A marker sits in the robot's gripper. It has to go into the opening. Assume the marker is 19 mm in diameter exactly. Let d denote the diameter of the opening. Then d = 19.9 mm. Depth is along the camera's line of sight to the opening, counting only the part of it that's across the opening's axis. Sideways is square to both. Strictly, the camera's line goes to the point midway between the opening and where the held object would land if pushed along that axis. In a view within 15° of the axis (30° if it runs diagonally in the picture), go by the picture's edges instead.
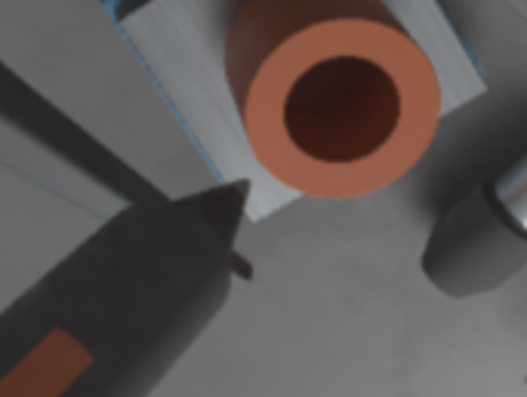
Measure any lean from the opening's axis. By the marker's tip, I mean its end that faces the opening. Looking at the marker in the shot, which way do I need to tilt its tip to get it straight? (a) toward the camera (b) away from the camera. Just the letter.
a
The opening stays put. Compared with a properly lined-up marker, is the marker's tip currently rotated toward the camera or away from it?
The tip is rotated 13° away from the camera.
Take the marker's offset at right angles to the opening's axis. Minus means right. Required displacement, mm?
-18.7 mm
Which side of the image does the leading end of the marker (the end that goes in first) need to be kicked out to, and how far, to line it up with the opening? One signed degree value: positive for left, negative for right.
21°
